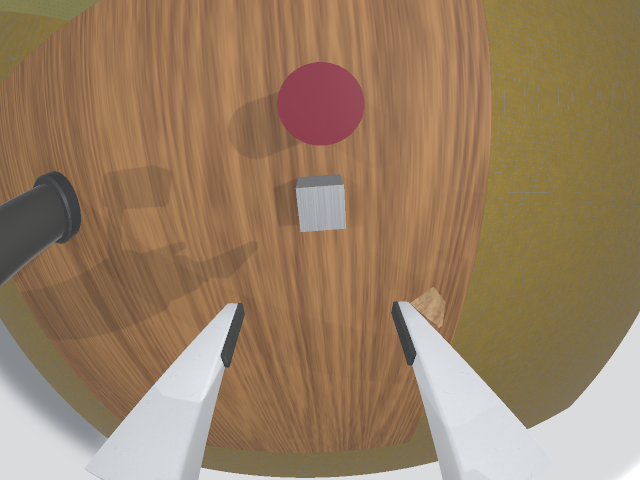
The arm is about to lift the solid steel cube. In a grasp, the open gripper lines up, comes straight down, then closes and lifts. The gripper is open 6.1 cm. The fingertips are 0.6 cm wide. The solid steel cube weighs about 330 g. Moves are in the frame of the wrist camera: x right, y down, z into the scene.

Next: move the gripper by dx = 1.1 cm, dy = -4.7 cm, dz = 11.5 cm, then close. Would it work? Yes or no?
Yes

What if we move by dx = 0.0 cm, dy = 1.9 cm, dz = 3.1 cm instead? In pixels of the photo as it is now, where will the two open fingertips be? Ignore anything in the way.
(261, 328) and (375, 327)

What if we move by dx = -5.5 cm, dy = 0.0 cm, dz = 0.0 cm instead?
(138, 299) and (258, 307)
